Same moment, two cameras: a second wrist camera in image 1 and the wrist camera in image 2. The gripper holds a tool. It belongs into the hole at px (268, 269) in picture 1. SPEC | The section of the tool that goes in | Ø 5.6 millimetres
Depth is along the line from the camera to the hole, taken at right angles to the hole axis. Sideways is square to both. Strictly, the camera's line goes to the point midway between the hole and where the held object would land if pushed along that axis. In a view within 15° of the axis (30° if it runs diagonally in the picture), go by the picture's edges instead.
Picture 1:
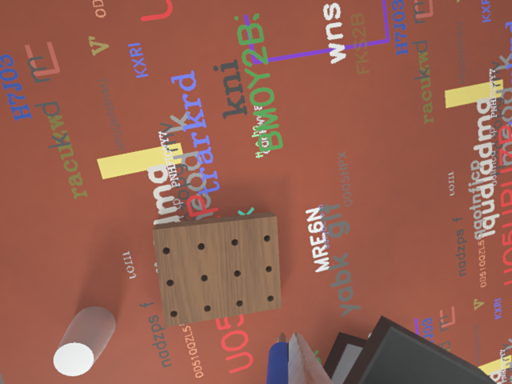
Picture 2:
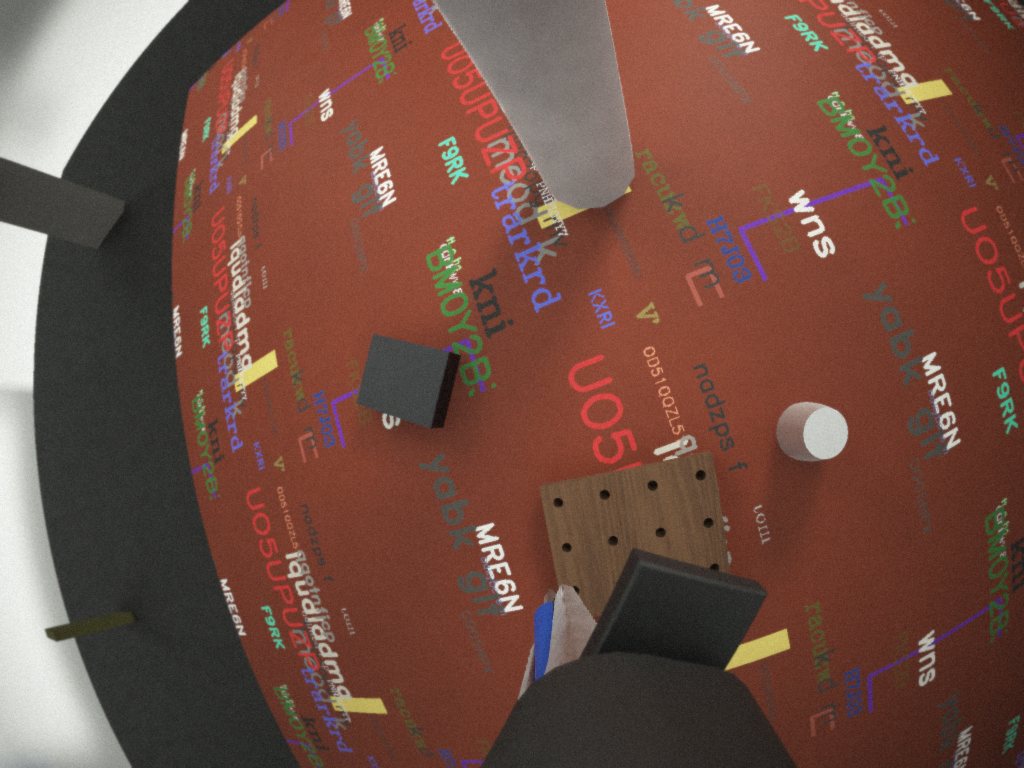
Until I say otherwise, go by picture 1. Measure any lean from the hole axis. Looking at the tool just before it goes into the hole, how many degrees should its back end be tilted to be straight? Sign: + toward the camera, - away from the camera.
-14°
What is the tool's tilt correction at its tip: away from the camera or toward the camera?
The tip needs 14° toward the camera.
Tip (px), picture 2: (550, 589)
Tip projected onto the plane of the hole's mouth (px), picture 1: (257, 274)
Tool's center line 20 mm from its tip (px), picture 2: (552, 612)
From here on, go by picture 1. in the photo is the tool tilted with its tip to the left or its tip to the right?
right
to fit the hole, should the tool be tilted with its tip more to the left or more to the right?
left
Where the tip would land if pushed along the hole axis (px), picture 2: (583, 539)
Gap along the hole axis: 81 mm
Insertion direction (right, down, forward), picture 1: [-0.18, -0.15, 0.97]
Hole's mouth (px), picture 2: (566, 547)
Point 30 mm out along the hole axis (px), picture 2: (555, 563)
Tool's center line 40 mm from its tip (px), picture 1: (282, 376)
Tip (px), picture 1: (282, 332)
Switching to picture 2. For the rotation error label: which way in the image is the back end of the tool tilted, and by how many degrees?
Right, 17°
